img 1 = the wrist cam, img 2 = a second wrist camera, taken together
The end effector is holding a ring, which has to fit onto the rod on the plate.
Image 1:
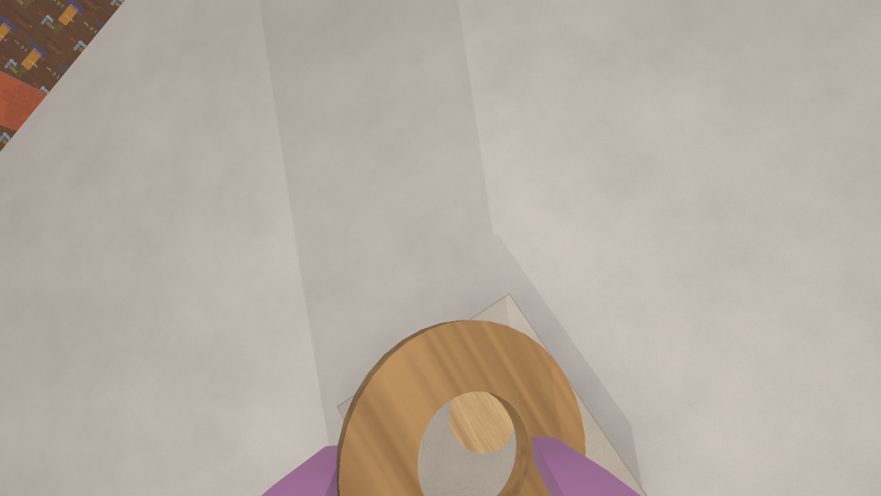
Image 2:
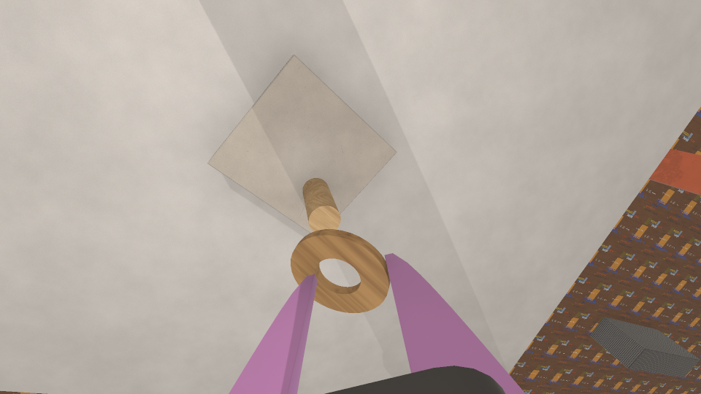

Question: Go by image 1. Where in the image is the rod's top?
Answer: [481, 418]
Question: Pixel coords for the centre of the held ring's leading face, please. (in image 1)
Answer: [465, 448]
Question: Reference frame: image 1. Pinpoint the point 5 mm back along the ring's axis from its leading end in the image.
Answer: [474, 455]
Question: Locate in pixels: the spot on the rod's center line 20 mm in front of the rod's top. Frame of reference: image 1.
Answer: [477, 433]
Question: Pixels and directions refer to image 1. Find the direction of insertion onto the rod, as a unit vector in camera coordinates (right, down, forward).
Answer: [0.16, 0.17, 0.97]
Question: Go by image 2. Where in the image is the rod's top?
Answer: [324, 220]
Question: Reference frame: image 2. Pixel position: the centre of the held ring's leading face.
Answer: [340, 269]
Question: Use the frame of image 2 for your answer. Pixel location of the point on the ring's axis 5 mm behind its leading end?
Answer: [338, 275]
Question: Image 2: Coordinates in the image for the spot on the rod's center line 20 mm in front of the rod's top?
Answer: [328, 233]
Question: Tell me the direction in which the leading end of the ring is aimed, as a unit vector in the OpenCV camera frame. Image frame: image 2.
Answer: [0.28, -0.50, 0.82]
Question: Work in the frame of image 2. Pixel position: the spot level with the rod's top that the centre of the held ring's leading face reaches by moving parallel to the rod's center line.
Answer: [327, 226]
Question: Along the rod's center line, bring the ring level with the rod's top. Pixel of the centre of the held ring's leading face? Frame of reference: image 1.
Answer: [479, 401]
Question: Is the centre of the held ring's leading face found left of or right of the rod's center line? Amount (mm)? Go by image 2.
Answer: 0.6 mm right
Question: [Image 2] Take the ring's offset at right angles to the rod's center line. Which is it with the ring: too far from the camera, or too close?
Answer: Too far from the camera, 5.8 mm.
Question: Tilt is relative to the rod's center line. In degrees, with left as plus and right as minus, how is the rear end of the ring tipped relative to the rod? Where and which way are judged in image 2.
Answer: +29°
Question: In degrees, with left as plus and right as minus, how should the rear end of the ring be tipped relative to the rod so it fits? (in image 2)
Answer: -29°
